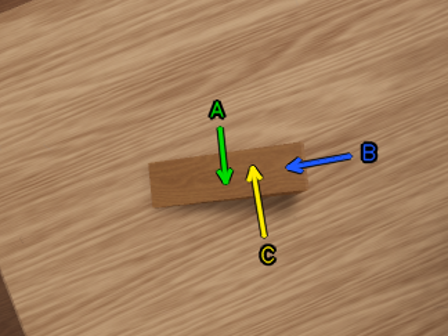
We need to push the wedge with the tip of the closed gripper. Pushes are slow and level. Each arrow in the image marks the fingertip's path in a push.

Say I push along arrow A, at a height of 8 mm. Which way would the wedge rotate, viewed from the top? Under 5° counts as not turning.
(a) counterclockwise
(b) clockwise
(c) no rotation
a
